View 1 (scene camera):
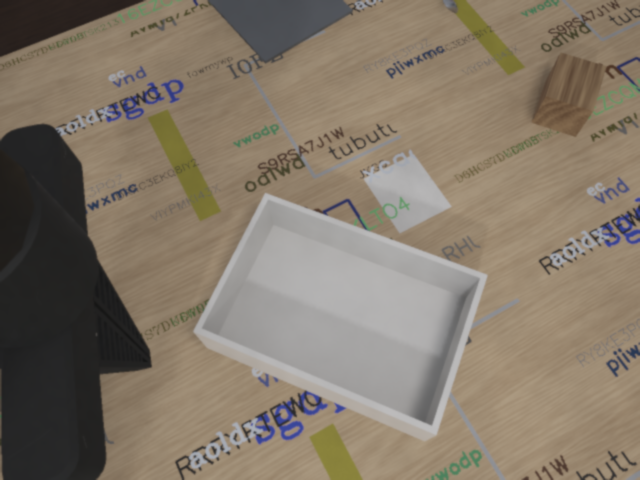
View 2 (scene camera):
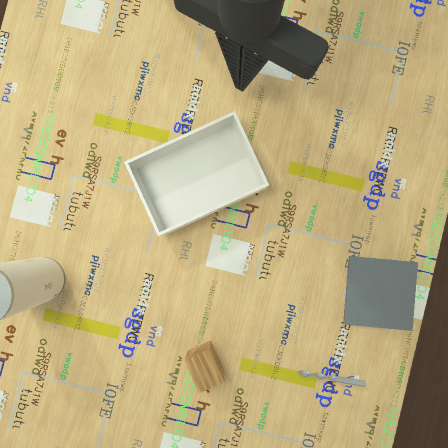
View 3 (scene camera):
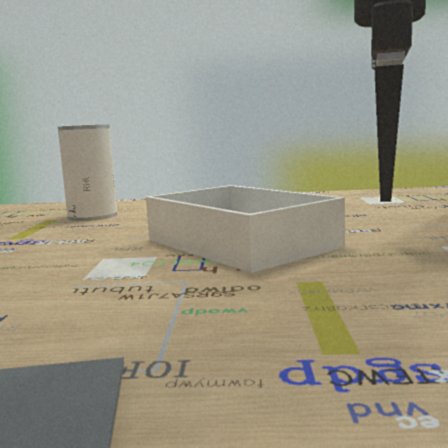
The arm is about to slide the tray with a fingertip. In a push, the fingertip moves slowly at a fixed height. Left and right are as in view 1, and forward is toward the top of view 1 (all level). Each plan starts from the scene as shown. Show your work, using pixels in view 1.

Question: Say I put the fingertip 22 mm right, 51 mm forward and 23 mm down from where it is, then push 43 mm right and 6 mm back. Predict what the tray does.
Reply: Center of mass: (342, 315)
Path: (192, 295) to (252, 304)
Looking along the push, its line passes 1 mm right of the center of mass.
That leaves almost no lever to turn it.
Answer: It slides along with almost no turn.

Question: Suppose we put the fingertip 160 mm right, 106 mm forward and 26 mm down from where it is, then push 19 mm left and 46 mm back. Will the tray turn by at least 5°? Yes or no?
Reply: Center of mass: (342, 315)
Path: (381, 227) to (357, 284)
Looking along the push, its line passes 2 mm left of the center of mass.
That leaves almost no lever to turn it.
Answer: No
